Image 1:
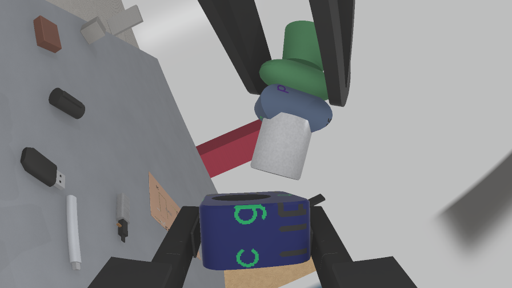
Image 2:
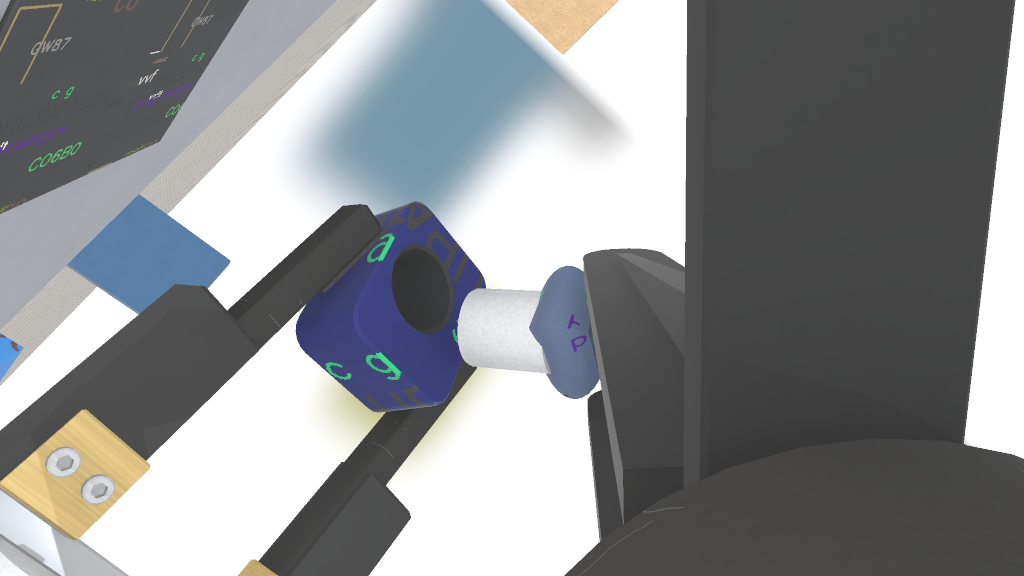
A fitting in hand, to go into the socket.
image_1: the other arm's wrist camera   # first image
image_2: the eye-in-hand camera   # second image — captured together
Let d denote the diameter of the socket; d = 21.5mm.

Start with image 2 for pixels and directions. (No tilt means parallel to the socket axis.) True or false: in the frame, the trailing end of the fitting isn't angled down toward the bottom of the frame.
False
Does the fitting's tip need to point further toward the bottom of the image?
Yes
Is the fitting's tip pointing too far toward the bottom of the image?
No
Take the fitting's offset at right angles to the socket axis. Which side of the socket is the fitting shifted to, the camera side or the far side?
The far side, 5.5 mm.
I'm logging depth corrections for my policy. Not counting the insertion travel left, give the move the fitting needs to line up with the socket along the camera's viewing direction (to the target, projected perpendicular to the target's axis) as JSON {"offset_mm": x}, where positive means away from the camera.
{"offset_mm": -5.5}
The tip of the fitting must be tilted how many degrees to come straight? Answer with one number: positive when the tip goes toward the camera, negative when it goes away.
-11°
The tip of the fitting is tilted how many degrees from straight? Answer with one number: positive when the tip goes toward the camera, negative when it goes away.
+11°
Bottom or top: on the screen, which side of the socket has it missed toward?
bottom
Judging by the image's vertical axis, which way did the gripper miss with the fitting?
Down
